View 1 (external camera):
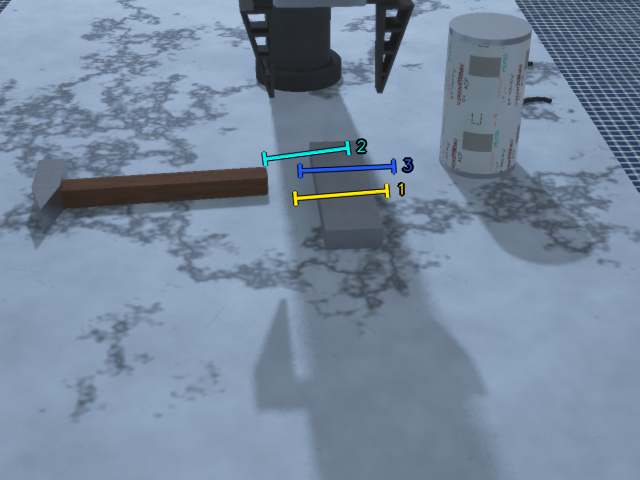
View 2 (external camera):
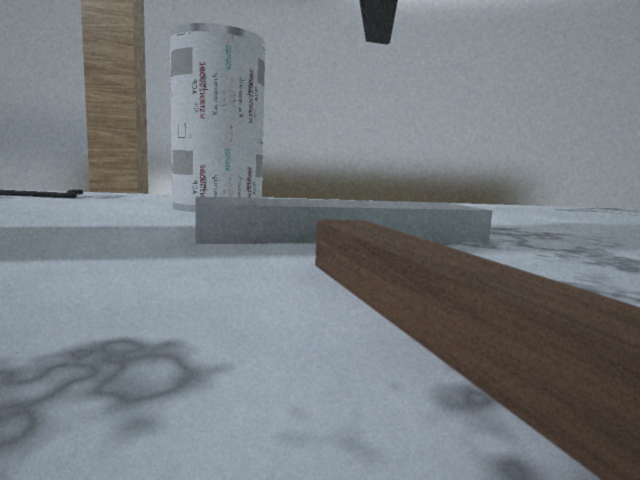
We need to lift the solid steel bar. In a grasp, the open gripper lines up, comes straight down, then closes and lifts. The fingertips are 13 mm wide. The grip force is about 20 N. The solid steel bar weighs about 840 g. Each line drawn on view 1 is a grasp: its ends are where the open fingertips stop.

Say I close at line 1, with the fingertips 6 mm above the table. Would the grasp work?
Yes

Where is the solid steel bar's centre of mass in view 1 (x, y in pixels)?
(343, 190)
